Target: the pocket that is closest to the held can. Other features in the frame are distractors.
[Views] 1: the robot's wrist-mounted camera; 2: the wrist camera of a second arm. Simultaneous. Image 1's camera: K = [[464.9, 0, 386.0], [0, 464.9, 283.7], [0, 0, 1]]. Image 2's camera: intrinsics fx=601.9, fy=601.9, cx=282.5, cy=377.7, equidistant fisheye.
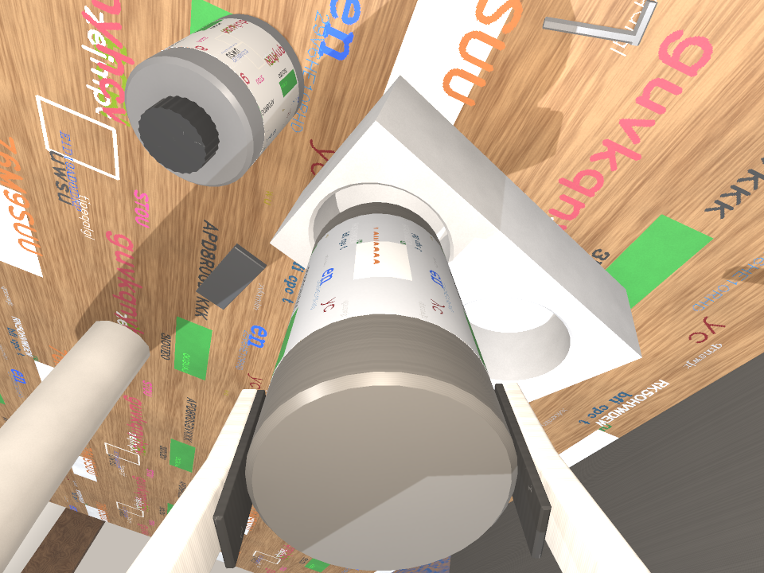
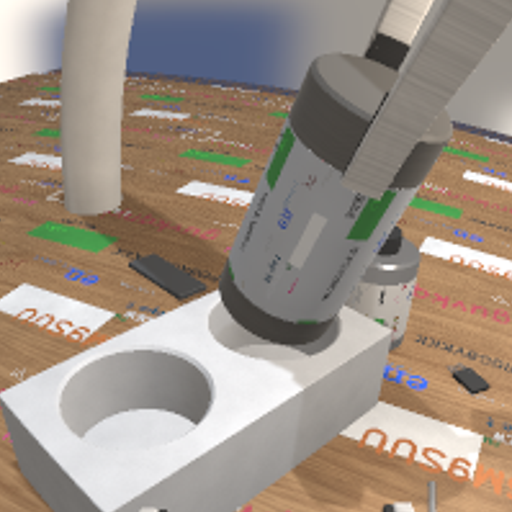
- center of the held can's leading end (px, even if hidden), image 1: (377, 265)
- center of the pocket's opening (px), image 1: (379, 248)
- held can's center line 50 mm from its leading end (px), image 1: (378, 315)
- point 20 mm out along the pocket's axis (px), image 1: (370, 273)
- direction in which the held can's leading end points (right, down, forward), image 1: [-0.03, -0.43, 0.90]
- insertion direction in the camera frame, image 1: [0.21, -0.67, 0.72]
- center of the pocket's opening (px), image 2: (273, 319)
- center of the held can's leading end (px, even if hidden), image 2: (275, 299)
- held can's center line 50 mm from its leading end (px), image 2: (310, 233)
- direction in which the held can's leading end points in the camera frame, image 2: [-0.35, 0.56, 0.75]
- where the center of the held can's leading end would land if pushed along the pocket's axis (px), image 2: (273, 321)
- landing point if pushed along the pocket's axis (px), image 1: (383, 247)
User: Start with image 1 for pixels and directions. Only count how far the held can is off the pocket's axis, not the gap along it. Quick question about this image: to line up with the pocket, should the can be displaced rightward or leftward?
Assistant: It should be displaced leftward.
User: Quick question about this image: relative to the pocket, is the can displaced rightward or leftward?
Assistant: It's displaced rightward.
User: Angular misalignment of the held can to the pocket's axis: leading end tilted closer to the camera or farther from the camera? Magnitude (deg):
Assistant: farther, 20.4°
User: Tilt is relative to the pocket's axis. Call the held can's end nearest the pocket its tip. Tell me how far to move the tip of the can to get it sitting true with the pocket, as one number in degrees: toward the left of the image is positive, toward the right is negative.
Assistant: -7.8°
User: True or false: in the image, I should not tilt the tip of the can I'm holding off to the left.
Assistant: True
